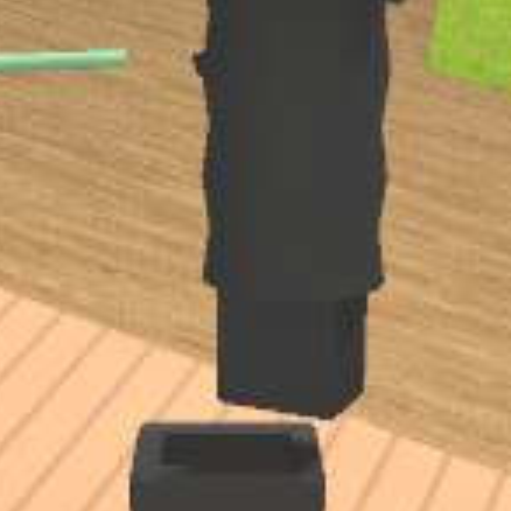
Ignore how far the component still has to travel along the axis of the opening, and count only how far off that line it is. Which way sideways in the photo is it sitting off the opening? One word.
right
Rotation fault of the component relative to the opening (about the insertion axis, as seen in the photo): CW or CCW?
CW
